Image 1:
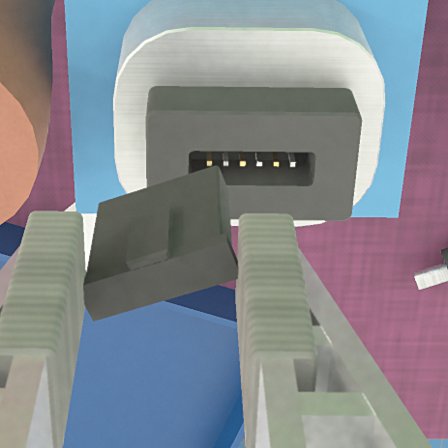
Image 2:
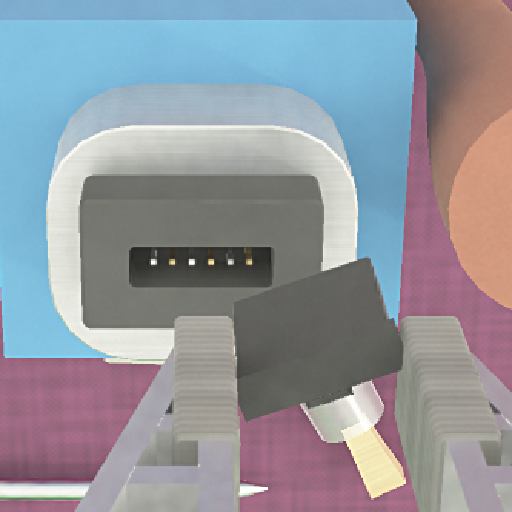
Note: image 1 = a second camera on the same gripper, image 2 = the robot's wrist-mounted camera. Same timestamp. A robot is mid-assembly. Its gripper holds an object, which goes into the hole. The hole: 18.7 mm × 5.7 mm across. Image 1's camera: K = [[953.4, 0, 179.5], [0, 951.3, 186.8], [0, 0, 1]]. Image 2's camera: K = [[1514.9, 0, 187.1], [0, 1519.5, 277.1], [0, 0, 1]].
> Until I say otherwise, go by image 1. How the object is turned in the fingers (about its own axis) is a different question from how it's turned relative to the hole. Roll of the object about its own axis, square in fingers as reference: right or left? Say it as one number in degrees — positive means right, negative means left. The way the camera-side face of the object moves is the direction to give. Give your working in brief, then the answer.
Across its leading end, its midline runs from (104, 216) to (224, 178)
Square in the fingers, that would run from (99, 196) to (227, 198)
So it's rolled about 21° left
So: -21
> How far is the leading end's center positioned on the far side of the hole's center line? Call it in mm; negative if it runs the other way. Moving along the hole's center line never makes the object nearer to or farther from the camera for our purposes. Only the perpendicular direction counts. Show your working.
Image 1: leading end at (163, 197), hole at (251, 168)
Image 2: leading end at (305, 295), hole at (201, 267)
Let g be the gap along the axis, d the offset away from image 1's camera, and s the offset to the right in image 1
s ≈ -12.8 mm
In image 1 it looks 2.7 mm out along the axis: 0.48 g + 0.88 d + 0.08 s = 2.7
In image 2 it looks 3.9 mm out along the axis: 0.4 g - 0.91 d + 0.02 s = 3.9
Solving: g = 8.9 mm, d = -0.6 mm
So: -0.6
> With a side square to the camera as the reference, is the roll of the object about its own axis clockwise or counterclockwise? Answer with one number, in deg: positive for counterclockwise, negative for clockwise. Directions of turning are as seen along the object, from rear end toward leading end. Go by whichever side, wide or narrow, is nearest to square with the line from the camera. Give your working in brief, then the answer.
Across its leading end, its midline runs from (104, 216) to (224, 178)
Square to the camera, that would run from (99, 194) to (227, 201)
So it's rolled about 24° counterclockwise
So: 24
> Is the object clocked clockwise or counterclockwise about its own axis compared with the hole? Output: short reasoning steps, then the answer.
Across its leading end, its midline runs from (104, 216) to (224, 178)
Matched to the hole, that would run from (99, 196) to (227, 198)
So it's rolled about 21° counterclockwise
So: Counterclockwise
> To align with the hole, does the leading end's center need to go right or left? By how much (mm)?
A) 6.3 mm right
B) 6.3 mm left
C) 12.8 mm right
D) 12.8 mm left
C
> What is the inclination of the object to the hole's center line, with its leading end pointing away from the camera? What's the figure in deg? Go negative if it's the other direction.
0
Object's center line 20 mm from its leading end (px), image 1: (158, 279)
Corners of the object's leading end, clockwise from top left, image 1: (97, 202), (218, 163), (229, 193), (110, 230)
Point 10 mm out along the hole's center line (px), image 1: (255, 202)
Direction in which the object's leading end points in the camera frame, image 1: [0.01, -0.49, 0.87]
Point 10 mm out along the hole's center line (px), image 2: (202, 299)
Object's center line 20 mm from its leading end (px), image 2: (319, 371)
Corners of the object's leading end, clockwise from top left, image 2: (230, 302), (368, 254), (381, 289), (244, 336)
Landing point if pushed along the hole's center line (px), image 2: (300, 266)
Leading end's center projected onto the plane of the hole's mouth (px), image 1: (164, 167)
